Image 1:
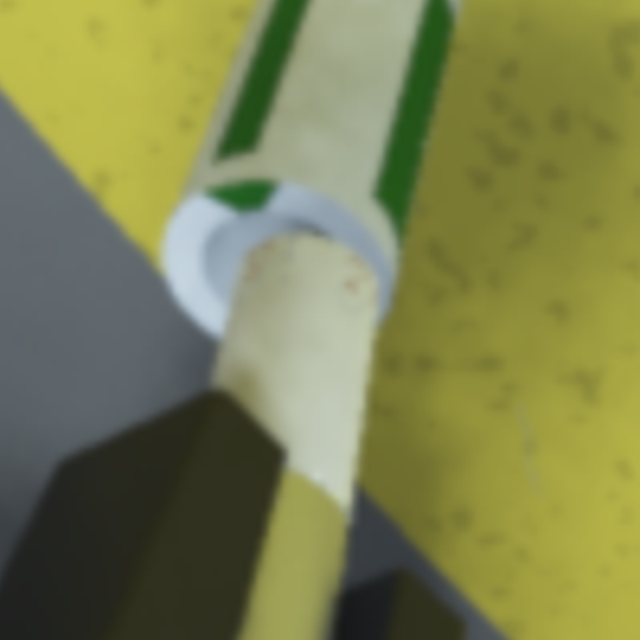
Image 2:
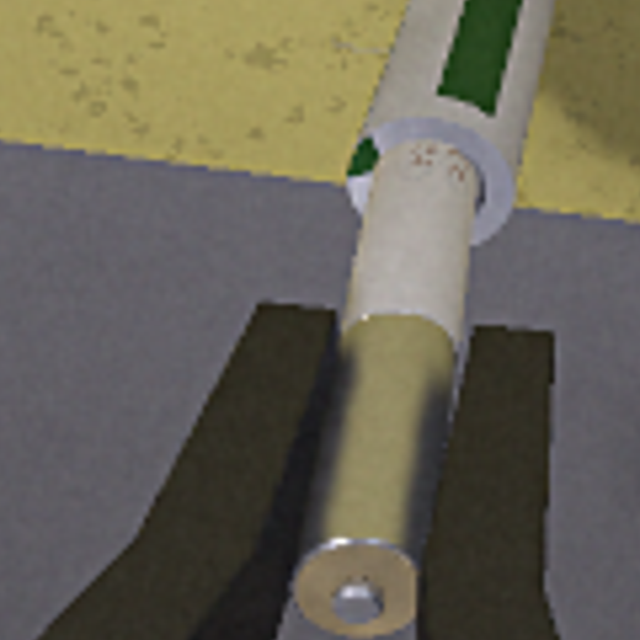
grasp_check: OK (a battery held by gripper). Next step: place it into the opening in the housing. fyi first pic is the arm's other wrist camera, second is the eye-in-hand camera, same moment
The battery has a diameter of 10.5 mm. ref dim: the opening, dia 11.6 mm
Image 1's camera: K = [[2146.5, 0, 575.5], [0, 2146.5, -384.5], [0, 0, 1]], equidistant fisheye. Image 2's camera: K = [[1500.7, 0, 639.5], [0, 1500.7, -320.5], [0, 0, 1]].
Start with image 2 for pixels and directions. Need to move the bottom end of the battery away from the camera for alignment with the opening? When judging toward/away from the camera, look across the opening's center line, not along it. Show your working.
Image 2: tip at [425, 178], opening at [430, 185]
Image 1: tip at [307, 282], opening at [276, 272]
Let g be the gap along the axis, d the offset away from image 2's camera, and s the offset to the right in image 2
s ≈ -0.7 mm
In image 2 it looks -0.5 mm out along the axis: 0.67 g + 0.74 d = -0.5
In image 1 it looks 2.4 mm across the axis (right is positive): -0.76 d + 0.65 s = 2.4
Solving: g = 3.4 mm, d = -3.8 mm
Answer: Yes
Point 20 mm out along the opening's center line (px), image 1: [219, 454]
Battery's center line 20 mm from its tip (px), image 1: [271, 488]
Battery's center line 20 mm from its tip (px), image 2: [400, 335]
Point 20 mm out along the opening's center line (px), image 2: [386, 336]
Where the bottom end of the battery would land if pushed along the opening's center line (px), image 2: [431, 156]
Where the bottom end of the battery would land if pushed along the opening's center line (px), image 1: [316, 253]
